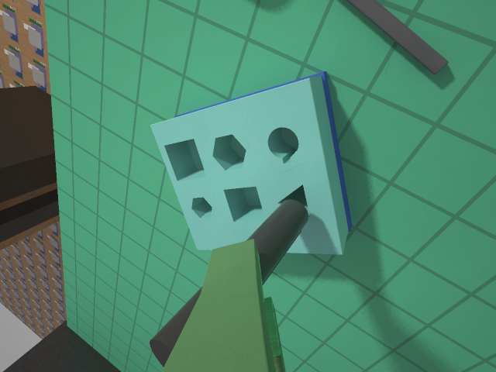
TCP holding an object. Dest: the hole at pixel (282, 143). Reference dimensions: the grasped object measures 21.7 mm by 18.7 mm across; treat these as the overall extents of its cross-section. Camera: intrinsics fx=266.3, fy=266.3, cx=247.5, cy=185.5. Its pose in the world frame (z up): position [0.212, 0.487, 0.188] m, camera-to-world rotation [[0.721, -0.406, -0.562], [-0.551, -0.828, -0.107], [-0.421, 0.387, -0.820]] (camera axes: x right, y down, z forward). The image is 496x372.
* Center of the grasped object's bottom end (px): (293, 213)
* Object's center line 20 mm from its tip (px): (278, 231)
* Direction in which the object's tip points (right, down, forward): [0.54, -0.41, 0.74]
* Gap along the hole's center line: 10.5 mm
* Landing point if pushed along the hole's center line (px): (298, 205)
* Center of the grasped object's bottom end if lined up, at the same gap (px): (276, 148)

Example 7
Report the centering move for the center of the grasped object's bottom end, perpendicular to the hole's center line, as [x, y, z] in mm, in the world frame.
[13.8, 38.7, 0.0]

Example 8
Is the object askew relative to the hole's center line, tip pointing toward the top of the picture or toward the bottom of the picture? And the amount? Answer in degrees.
3° up

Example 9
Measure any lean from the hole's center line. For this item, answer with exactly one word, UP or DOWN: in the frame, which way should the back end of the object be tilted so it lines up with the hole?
UP

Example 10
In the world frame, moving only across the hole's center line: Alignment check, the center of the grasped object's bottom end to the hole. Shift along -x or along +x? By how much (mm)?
13.8 mm +x

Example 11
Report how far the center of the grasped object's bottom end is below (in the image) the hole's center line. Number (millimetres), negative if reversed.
+39.1

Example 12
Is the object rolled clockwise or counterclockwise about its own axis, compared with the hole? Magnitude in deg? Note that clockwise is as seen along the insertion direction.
0°

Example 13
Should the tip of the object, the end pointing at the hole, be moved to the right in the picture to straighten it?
No

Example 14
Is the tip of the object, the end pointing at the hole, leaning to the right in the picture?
Yes

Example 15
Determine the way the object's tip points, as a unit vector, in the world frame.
[0.14, -0.03, -0.99]
